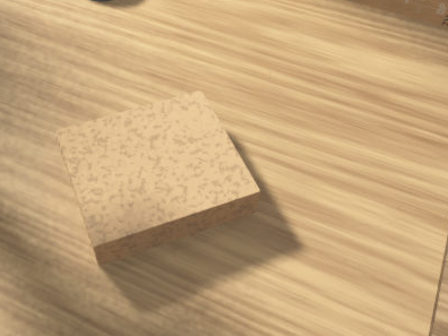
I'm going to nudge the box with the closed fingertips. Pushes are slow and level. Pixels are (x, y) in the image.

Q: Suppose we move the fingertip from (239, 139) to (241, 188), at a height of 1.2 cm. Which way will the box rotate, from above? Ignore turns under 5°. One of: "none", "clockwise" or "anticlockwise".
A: clockwise
